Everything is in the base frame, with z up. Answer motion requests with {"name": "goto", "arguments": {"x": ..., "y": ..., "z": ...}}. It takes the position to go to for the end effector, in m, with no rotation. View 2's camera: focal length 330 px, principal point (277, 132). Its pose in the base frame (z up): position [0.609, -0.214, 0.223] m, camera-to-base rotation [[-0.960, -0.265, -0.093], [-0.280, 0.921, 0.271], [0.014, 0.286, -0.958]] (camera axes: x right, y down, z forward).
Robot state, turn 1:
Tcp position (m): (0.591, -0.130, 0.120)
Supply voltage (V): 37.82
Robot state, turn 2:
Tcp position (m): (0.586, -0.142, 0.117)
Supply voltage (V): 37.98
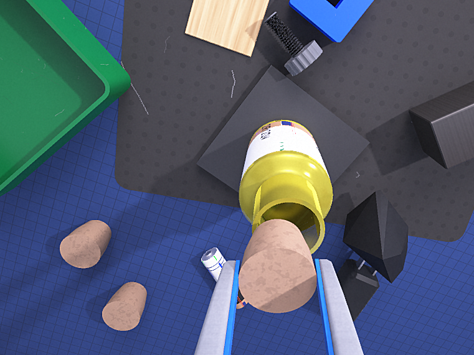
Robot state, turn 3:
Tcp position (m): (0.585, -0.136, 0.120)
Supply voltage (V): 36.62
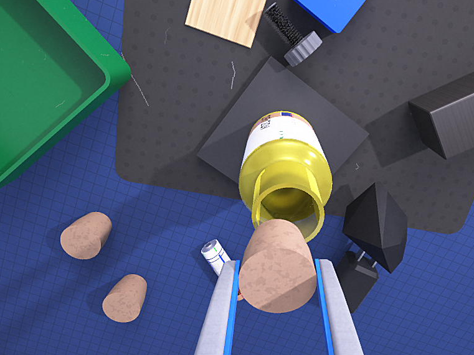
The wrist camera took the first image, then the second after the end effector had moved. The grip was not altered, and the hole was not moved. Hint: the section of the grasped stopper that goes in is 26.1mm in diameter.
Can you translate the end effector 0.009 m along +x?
{"name": "goto", "arguments": {"x": 0.594, "y": -0.136, "z": 0.120}}

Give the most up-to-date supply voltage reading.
36.62 V
